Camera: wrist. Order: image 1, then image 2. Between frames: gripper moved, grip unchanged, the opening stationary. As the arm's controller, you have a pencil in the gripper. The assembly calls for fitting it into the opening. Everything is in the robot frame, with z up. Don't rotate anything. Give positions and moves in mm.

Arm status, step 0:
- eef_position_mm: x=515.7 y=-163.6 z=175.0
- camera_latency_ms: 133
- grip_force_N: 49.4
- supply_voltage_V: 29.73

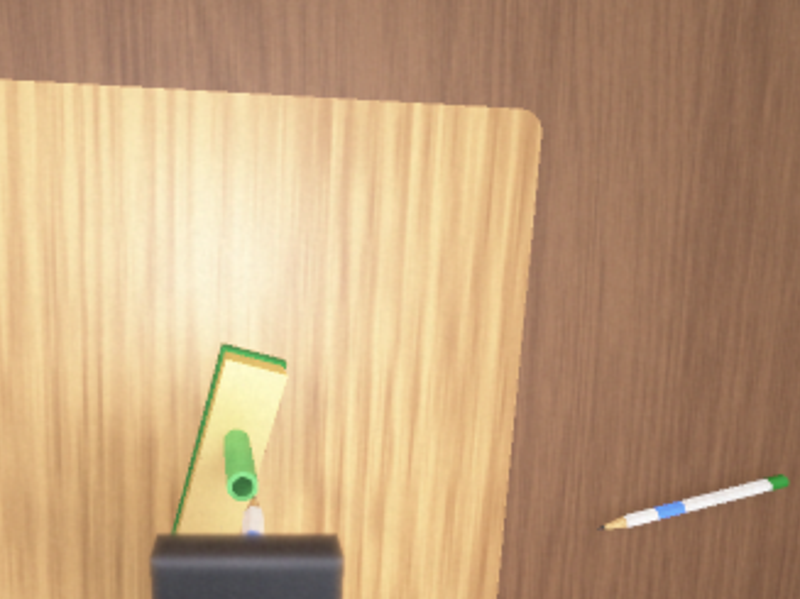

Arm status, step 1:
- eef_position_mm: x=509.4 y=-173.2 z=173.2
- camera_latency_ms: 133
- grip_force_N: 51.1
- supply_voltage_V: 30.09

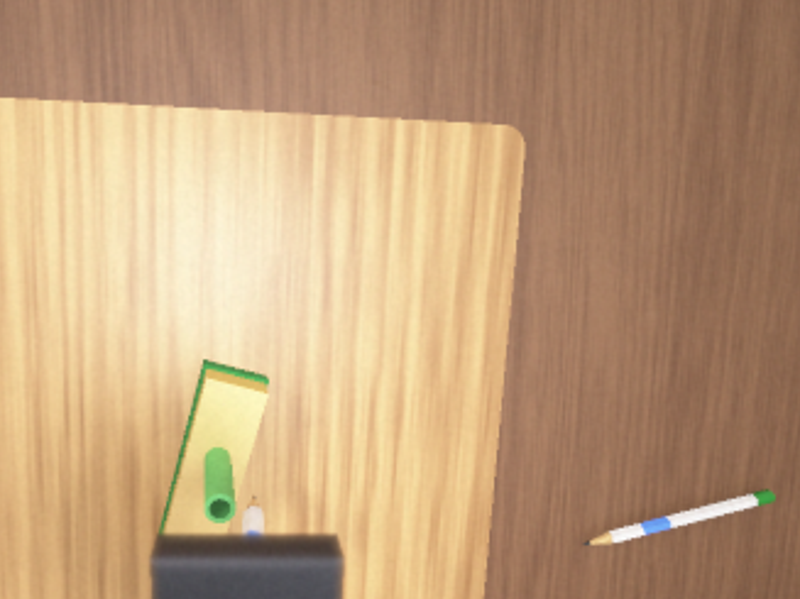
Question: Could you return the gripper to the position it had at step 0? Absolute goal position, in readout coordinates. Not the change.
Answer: x=515.7 y=-163.6 z=175.0
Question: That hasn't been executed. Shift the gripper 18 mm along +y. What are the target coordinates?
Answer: x=509.4 y=-155.2 z=173.2
